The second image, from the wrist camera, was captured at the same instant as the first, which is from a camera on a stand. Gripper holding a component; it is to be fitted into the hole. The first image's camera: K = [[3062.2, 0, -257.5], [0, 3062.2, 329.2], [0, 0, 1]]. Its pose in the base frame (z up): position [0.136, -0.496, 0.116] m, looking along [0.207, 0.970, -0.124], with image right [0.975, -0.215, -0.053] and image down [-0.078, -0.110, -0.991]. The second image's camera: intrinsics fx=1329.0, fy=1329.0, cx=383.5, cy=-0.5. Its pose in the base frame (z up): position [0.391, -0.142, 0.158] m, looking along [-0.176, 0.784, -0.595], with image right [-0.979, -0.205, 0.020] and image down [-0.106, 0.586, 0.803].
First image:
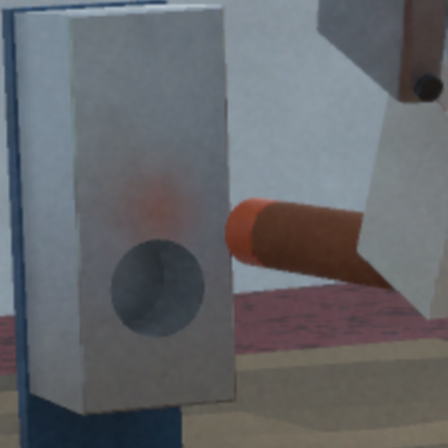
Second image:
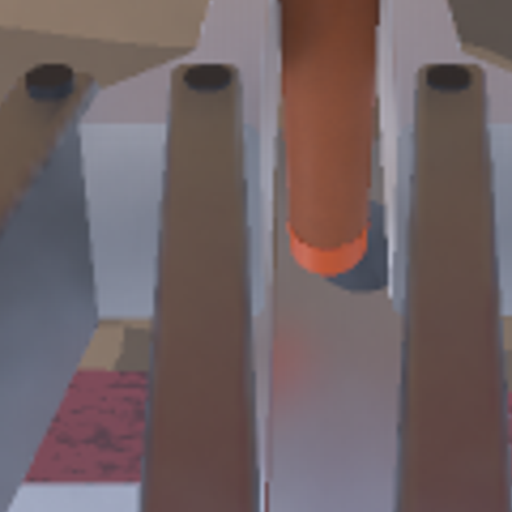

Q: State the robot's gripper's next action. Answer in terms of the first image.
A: Tilt the component's back end 10° to the near side, pivoting on its leading end. Shift the component 15 mm toward the bottom of the picture and 6 mm to the near side. Then push it straight in.
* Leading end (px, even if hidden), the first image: [251, 231]
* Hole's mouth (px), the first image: [157, 288]
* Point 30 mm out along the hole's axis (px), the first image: [211, 303]
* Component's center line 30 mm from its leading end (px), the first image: [337, 244]
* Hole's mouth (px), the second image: [358, 243]
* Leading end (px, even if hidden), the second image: [328, 241]
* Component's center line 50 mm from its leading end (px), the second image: [328, 75]
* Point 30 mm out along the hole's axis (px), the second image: [390, 167]
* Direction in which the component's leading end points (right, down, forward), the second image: [-0.03, 0.61, 0.79]
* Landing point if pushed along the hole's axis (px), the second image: [304, 303]
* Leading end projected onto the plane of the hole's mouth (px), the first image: [203, 221]

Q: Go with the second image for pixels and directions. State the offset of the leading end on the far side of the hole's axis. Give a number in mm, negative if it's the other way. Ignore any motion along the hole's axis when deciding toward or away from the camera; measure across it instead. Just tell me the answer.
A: -16

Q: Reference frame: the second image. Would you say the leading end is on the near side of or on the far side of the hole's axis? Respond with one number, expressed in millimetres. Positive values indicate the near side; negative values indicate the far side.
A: +16
